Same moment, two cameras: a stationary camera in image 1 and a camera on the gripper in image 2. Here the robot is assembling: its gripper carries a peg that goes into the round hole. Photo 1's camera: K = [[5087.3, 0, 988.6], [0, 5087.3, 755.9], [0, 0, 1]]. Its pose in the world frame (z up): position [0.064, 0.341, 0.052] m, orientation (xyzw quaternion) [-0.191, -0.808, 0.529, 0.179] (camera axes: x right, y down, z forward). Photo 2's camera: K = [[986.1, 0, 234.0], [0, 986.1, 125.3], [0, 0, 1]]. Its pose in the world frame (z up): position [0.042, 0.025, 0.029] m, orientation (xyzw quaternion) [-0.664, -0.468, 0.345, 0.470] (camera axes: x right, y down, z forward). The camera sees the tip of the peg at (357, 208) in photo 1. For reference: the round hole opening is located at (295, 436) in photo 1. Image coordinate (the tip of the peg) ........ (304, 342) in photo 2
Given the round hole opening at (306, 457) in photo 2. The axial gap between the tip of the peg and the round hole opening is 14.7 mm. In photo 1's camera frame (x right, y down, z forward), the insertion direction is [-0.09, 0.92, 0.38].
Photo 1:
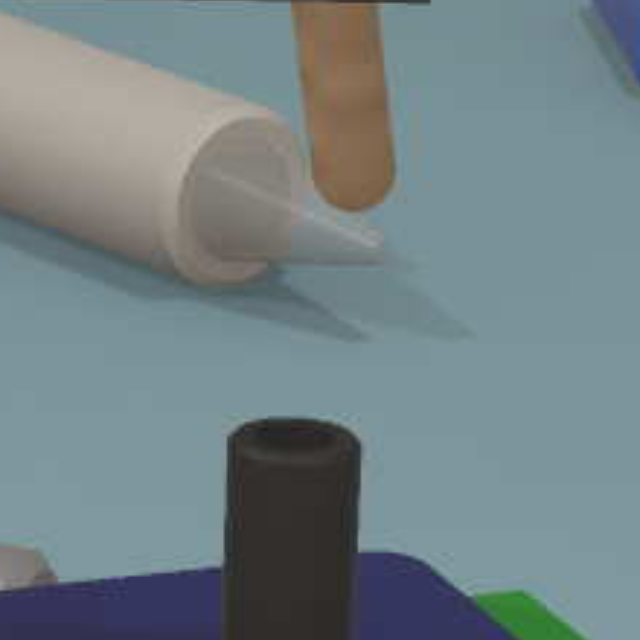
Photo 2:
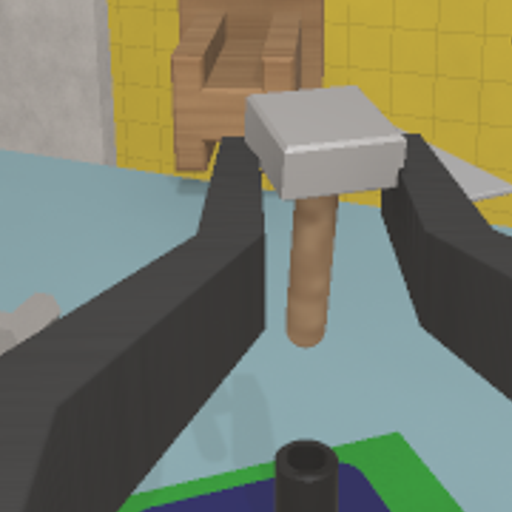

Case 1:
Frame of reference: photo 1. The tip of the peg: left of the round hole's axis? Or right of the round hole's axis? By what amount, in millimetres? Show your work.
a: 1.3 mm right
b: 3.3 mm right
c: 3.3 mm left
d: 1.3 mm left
Tip at (357, 208), round hole at (295, 436)
Gap along the axis ≈ 14.7 mm
Pushed straight in, it lands at (348, 437)
Its miss has a component of 53.2 px right
Scale that way ≈ 16.34 px/mm
Offset = 53.2 / 16.34 = 3.3 mm
Final answer: b

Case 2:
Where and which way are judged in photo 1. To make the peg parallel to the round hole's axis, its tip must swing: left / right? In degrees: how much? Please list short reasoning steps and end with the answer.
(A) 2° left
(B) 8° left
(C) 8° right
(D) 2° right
Tip at (357, 208)
10 mm back along its center line: (340, 51)
If it were straight, that would be at (364, 48)
The difference has a component of 24.2 px left
At about 16.83 px/mm, that's 24.2 / 16.83 = 1.4 mm
Its top leans asin(1.4 / 10) = 8° that way, so its tip points right
Final answer: B

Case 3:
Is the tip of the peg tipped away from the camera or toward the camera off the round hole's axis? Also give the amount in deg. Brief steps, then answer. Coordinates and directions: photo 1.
If it were straight, the peg would be seen about 73° from end-on
It's seen about 70° from end-on
Its top leans 73 - 70 = 3° toward the camera, so its tip points away from the camera
Final answer: away, 3°
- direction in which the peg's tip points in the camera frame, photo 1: [0.05, 0.89, 0.45]
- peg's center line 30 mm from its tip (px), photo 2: (322, 131)
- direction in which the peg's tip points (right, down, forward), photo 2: [-0.04, 0.89, 0.46]
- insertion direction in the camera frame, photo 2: [0.02, 0.95, 0.32]
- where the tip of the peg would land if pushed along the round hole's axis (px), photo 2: (303, 441)
